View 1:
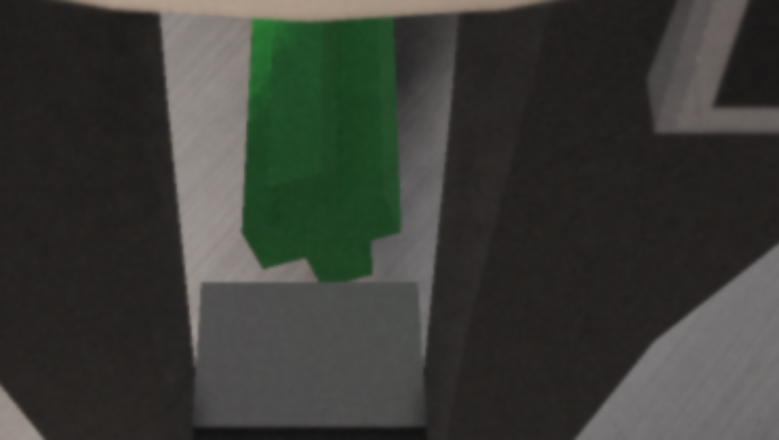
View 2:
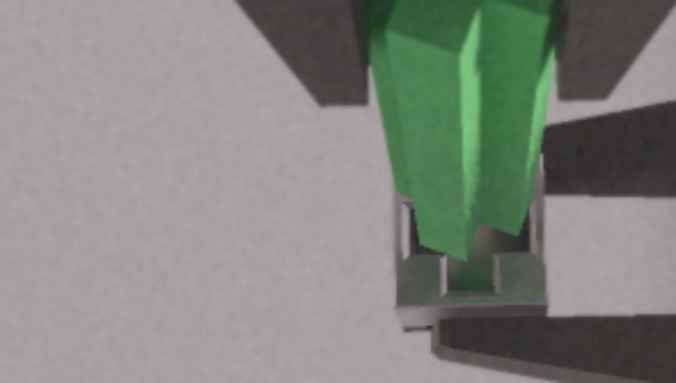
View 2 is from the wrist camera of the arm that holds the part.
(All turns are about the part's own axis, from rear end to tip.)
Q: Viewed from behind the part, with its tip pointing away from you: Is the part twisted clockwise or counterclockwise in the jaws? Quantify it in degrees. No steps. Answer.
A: Clockwise, 21 degrees
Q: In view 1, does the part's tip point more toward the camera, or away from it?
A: Toward
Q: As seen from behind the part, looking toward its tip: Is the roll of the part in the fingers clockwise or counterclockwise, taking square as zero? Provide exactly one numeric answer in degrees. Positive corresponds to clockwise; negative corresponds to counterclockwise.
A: 21
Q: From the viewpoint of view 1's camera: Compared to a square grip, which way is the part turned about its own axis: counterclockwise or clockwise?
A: Counterclockwise
